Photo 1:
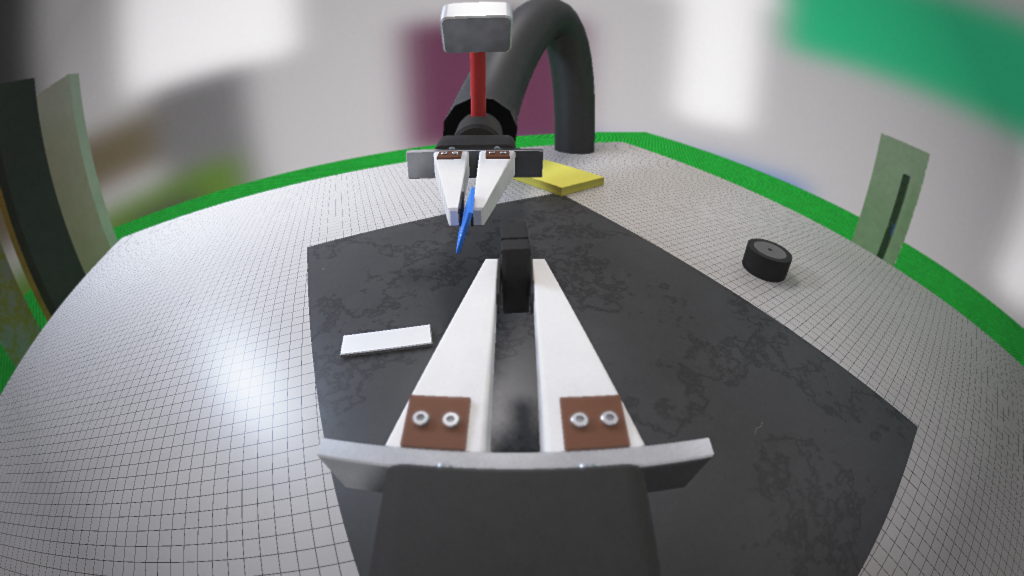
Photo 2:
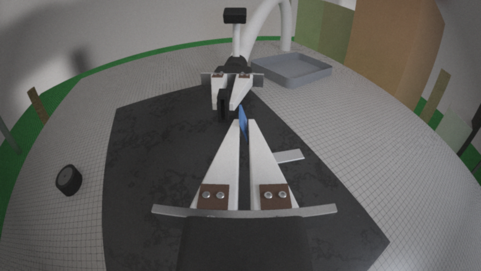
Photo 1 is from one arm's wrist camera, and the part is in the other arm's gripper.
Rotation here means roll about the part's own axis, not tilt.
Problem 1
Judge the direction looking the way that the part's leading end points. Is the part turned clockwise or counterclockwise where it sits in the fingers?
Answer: Counterclockwise

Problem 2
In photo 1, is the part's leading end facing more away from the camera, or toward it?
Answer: Toward
